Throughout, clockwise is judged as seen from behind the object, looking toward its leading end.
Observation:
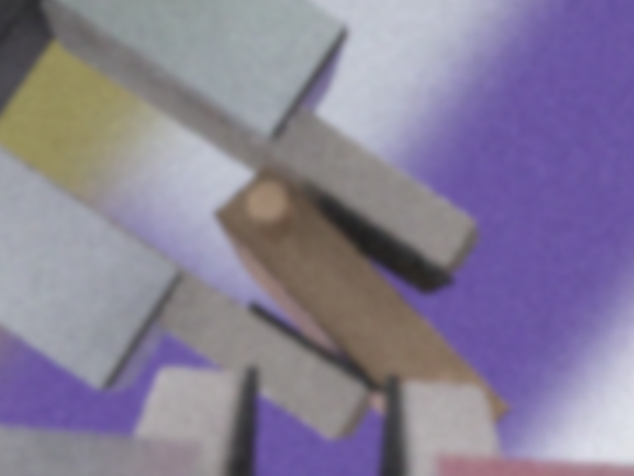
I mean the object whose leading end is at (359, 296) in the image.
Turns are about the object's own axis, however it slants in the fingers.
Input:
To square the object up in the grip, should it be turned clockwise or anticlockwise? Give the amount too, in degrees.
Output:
Clockwise, 13.7°
